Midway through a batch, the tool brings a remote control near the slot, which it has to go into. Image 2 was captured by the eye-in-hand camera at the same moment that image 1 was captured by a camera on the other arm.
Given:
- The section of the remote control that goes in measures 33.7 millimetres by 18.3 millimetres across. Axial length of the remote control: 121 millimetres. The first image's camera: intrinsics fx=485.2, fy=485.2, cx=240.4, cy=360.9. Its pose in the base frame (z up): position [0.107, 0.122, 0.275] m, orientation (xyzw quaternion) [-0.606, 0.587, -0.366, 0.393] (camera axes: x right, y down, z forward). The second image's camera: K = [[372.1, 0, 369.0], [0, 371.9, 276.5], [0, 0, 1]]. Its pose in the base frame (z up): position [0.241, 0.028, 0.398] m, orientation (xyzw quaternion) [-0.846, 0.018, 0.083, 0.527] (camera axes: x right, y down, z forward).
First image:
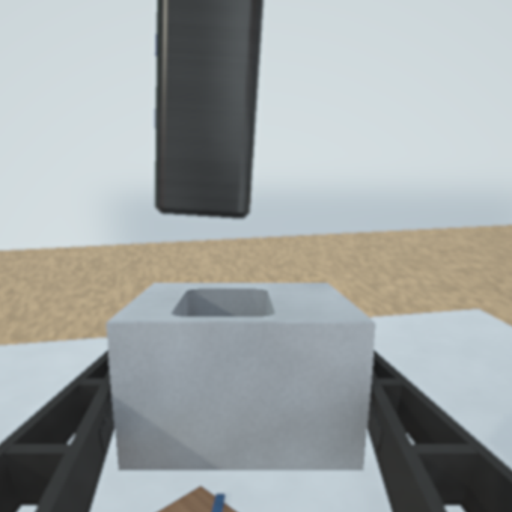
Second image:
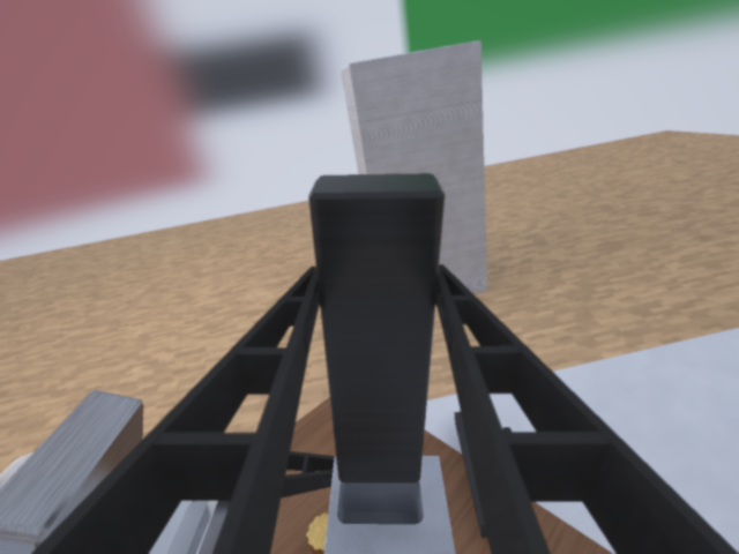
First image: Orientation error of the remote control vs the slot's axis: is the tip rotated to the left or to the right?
Left
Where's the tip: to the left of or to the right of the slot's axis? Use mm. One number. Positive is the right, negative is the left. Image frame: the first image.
-3.8
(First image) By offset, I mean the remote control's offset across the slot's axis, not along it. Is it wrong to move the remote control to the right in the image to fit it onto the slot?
No
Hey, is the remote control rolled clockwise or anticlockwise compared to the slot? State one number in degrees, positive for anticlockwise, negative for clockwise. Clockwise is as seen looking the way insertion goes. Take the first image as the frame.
0
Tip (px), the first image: [207, 216]
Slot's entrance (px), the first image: [225, 300]
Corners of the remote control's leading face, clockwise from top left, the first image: [159, 213], [179, 213], [243, 218], [243, 219]
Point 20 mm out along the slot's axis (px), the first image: [224, 209]
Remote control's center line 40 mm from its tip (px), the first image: [215, 2]
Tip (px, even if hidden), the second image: [379, 463]
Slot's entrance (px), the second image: [380, 499]
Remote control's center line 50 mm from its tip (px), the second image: [378, 378]
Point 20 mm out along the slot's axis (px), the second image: [379, 469]
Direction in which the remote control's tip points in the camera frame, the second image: [0.02, 0.86, 0.51]
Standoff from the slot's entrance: 18.6 mm
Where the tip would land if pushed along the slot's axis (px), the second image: [379, 490]
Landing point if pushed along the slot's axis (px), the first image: [208, 300]
